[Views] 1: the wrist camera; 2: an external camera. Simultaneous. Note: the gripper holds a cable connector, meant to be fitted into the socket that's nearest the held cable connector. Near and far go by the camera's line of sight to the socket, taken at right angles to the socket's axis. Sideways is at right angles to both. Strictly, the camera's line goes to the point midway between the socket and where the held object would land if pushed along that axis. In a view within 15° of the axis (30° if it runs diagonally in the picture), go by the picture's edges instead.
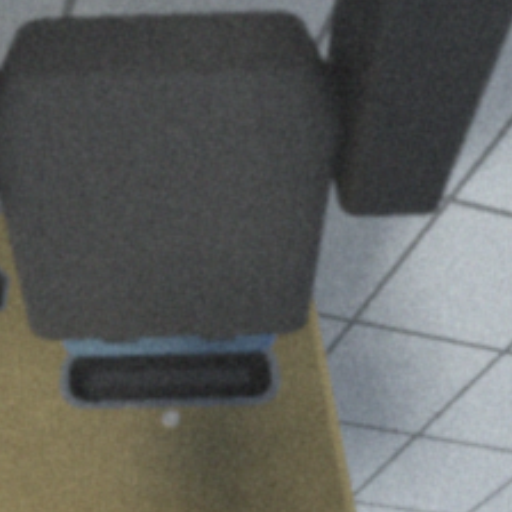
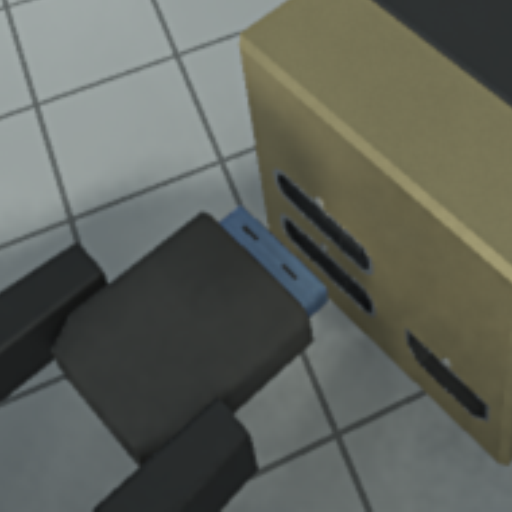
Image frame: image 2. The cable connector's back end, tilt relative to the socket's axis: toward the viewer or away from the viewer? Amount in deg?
0.0°

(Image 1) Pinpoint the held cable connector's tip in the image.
[168, 330]

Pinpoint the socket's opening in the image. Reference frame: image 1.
[169, 373]

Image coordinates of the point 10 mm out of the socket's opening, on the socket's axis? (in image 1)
[168, 328]

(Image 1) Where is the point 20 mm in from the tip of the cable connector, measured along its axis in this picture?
[165, 217]

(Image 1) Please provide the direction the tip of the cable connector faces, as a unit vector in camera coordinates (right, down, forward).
[0.03, 0.73, 0.68]

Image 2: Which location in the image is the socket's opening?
[322, 220]

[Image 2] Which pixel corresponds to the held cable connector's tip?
[283, 252]

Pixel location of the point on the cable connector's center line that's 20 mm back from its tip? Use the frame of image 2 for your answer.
[199, 322]

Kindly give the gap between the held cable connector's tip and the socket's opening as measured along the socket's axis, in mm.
10.0 mm

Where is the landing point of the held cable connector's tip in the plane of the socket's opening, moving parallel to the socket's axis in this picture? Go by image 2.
[322, 219]

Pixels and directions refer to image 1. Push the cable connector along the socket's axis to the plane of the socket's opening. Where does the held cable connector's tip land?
[170, 375]
